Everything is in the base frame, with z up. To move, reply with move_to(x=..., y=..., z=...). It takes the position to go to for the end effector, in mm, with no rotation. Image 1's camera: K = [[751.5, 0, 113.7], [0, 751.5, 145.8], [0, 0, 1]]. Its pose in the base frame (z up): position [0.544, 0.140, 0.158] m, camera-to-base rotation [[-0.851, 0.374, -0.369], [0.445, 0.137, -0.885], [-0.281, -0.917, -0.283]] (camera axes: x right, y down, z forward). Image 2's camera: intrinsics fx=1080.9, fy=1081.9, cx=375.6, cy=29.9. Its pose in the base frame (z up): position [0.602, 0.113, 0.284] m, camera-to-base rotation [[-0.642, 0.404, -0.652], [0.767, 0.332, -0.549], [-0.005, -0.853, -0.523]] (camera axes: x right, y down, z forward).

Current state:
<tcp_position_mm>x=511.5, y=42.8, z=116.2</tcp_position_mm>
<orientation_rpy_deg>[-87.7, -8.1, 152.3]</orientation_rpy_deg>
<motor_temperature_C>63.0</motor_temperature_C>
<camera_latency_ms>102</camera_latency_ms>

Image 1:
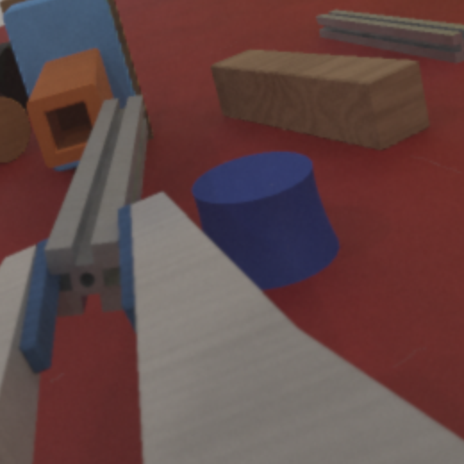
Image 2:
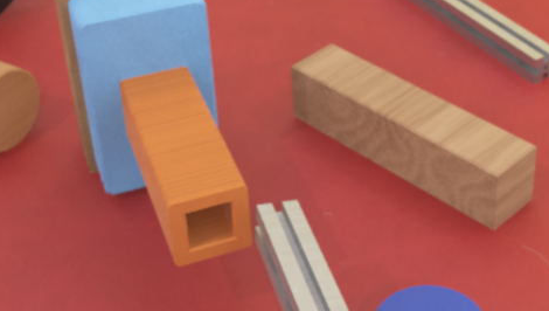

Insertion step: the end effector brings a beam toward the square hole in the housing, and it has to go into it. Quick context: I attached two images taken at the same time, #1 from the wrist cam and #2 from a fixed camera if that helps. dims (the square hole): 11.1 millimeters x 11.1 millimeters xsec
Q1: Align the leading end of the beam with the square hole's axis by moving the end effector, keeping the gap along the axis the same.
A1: move_to(x=525.0, y=35.8, z=116.8)
